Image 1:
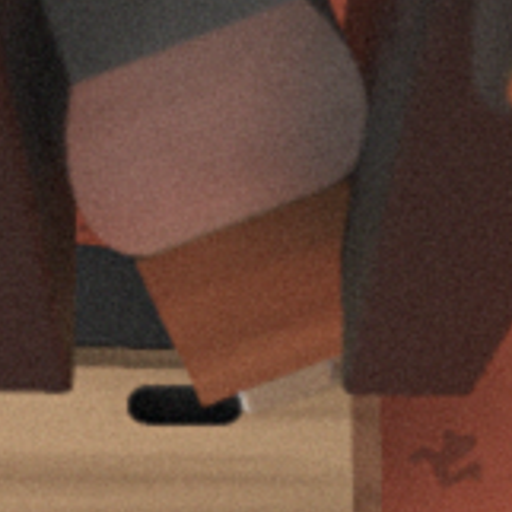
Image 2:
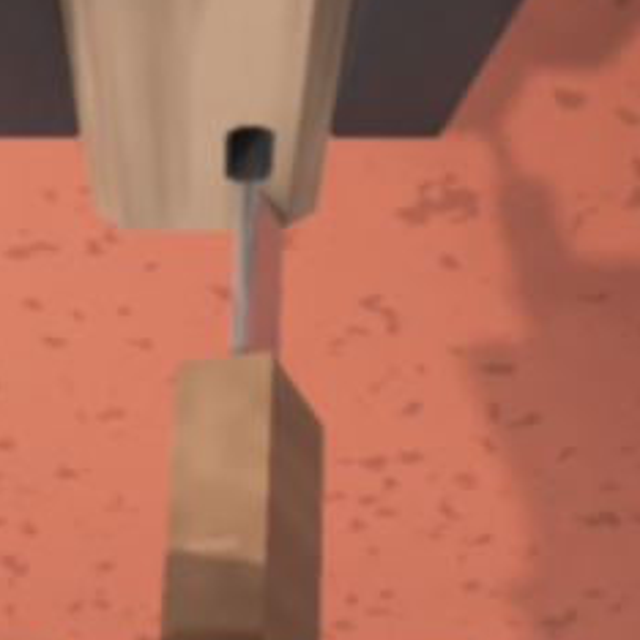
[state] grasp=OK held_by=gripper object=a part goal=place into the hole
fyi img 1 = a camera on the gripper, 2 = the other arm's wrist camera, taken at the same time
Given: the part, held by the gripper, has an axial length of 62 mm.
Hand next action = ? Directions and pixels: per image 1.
Tilt the part's tail end 7° right and 3° away from the camera, pivoting on its tip. Twist it 19° clockwise, as seen from its tail end. Shift the part 7.6 mm left and 1.3 mm towards the camera. Then guide it straight in.
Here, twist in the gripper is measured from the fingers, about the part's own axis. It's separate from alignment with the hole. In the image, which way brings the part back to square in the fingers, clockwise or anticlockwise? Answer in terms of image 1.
clockwise
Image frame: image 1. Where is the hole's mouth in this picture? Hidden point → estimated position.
(185, 405)
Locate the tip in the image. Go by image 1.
(288, 391)
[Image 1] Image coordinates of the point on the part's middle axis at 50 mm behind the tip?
(200, 100)
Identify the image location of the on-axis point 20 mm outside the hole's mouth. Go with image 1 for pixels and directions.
(182, 304)
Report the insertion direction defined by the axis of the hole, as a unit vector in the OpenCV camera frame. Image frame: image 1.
[-0.02, 0.19, 0.98]
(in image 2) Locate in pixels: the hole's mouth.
(249, 155)
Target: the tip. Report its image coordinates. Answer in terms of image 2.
(260, 211)
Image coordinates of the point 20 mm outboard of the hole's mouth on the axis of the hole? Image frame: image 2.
(252, 458)
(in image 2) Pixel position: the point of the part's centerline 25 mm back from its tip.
(246, 561)
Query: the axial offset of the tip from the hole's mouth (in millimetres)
0.6 mm
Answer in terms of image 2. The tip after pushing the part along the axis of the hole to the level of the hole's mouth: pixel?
(260, 203)
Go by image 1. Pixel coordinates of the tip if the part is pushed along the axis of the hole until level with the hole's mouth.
(288, 393)
